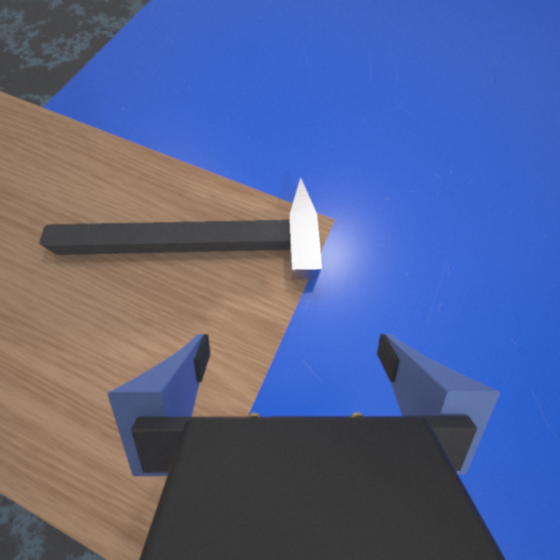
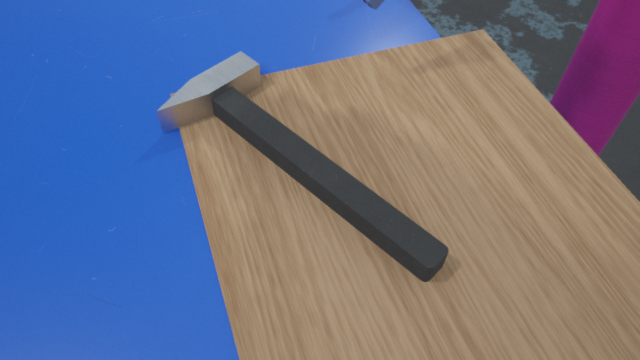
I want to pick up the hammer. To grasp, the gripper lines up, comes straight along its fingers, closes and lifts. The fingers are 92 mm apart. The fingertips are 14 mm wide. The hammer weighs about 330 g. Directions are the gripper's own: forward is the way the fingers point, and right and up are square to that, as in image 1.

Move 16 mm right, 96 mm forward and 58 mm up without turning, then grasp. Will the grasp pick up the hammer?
No.
